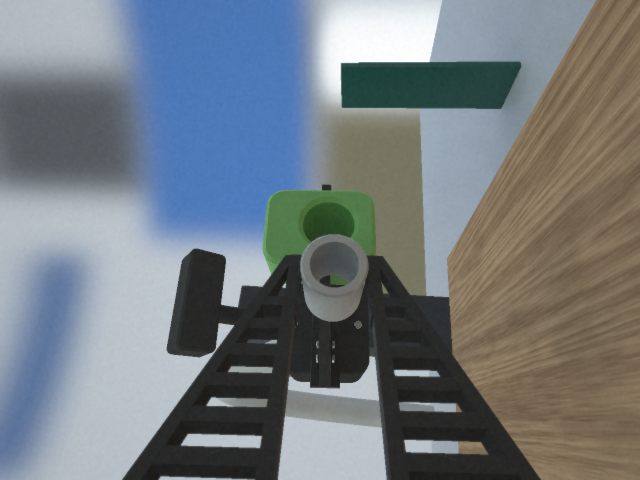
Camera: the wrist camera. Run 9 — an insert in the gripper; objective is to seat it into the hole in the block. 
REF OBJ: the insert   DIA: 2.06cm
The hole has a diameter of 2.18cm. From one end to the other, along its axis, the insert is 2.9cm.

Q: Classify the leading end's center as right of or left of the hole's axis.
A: right

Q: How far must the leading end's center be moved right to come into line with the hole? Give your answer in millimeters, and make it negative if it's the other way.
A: -1.9

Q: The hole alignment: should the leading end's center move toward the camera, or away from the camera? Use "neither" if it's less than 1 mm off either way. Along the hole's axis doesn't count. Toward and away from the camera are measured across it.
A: away

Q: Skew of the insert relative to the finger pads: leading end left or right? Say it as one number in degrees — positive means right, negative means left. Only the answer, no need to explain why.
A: -1
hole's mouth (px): (328, 222)
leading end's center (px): (332, 293)
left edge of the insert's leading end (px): (304, 293)
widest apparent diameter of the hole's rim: 52 px
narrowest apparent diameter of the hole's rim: 46 px
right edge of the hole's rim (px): (354, 222)
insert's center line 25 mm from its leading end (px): (334, 268)
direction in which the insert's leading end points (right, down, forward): [0.01, 0.44, 0.90]
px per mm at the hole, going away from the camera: 2.1
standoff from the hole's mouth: 5.1 mm
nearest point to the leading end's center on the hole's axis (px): (328, 216)
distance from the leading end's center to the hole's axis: 32.7 mm
